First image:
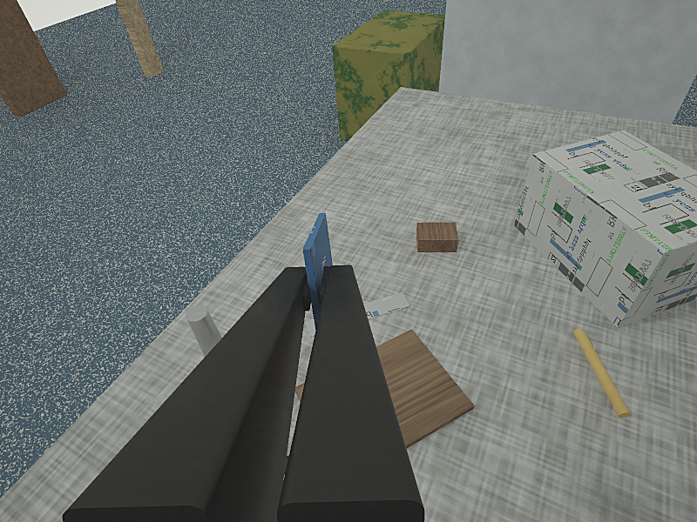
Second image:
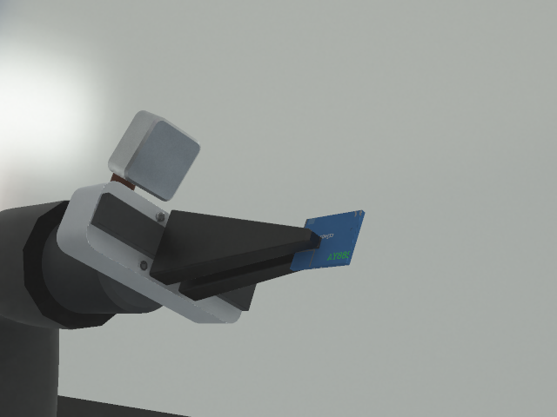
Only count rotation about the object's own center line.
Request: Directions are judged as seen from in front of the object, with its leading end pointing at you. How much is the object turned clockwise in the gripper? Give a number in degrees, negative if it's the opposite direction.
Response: 4
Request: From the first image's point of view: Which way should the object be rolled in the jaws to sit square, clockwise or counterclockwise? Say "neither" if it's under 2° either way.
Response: Clockwise
